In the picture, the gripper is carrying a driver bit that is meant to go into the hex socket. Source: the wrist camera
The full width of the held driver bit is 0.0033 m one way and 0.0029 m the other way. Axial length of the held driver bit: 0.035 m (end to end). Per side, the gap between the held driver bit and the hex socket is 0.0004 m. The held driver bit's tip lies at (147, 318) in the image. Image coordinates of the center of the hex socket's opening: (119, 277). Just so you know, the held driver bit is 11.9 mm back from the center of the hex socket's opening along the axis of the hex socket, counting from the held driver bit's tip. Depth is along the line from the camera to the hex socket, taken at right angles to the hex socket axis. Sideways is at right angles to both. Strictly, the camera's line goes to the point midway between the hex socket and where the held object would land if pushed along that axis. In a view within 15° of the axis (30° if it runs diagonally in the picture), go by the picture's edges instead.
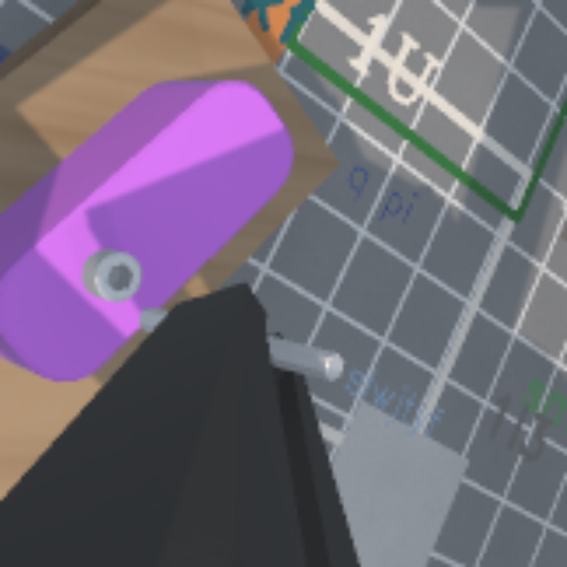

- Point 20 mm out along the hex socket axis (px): (187, 296)
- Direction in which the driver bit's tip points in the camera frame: [-0.77, -0.06, 0.63]
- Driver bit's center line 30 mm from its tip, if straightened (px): (266, 357)
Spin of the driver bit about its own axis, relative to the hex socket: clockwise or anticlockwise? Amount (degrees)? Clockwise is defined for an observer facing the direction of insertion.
Hard to tell from this view: somewhere between 11° clockwise and 28° anticlockwise. I'd look again from closer, or from another side.
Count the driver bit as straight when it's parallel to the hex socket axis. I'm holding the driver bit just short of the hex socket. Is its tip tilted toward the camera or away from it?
Toward the camera.
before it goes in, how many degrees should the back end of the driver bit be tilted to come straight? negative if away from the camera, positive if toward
+10°
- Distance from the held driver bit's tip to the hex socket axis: 4 mm
